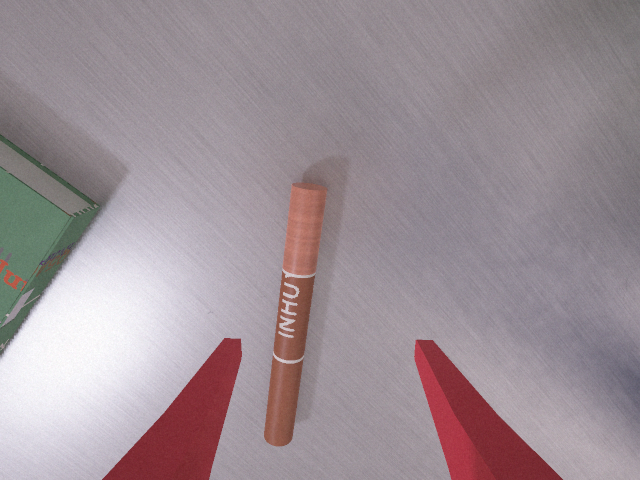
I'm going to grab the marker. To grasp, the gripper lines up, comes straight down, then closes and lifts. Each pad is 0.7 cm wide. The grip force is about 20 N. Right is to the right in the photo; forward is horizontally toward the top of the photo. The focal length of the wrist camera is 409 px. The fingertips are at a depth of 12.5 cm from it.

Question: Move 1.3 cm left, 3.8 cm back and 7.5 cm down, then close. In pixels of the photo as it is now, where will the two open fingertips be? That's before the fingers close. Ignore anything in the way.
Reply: (248, 330) and (352, 331)

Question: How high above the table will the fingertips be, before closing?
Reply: 0.7 cm

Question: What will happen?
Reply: It's held firmly, and lifts cleanly.

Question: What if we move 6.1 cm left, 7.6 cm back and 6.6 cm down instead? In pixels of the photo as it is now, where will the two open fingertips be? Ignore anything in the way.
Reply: (157, 403) and (259, 404)

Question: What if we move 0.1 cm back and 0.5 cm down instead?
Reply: (244, 341) and (411, 343)

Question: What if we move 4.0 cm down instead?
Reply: (260, 291) and (393, 292)
